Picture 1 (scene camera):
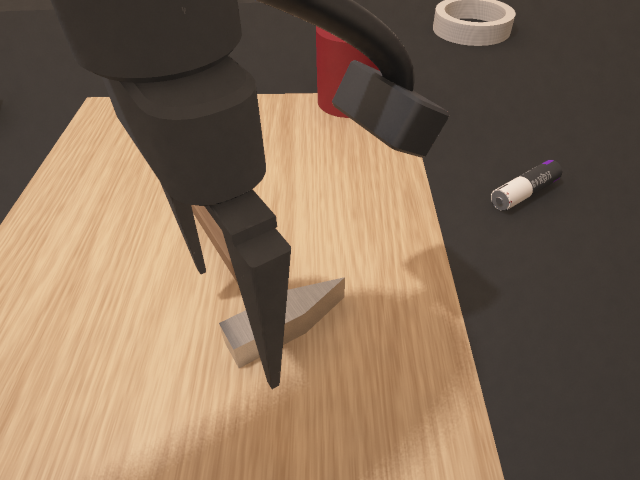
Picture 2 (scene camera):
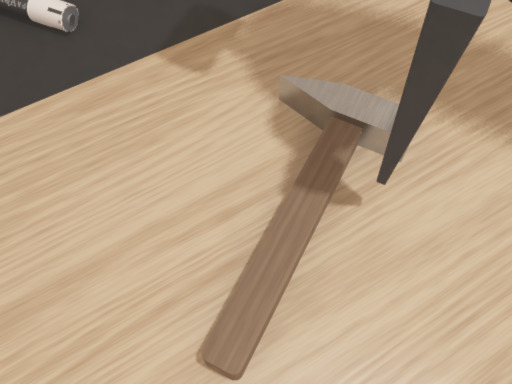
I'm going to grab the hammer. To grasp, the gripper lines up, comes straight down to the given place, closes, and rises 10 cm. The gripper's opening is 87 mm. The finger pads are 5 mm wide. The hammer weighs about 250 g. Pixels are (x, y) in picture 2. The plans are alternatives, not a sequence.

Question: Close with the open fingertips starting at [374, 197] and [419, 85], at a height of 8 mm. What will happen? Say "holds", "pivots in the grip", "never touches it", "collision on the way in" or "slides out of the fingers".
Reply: holds

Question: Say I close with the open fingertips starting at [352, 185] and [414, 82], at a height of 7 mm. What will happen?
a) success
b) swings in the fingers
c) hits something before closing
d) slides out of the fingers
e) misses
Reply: a

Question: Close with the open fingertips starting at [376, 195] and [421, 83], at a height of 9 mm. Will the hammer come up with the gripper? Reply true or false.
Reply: true

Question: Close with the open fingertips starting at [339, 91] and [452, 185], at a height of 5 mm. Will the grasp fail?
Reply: Yes

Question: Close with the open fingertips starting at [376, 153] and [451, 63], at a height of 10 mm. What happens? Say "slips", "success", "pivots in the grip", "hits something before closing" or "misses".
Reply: slips

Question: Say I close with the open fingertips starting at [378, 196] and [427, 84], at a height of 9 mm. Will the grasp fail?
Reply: No

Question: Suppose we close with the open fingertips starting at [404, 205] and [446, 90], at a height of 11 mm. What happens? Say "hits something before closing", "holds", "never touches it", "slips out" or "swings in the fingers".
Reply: never touches it

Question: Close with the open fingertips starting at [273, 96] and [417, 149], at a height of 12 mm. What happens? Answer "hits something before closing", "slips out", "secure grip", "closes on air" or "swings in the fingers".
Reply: secure grip

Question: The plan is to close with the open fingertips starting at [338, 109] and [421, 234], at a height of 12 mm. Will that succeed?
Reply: No.

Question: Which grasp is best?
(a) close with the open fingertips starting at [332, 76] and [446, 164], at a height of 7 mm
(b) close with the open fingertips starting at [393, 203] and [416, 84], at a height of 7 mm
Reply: (b)
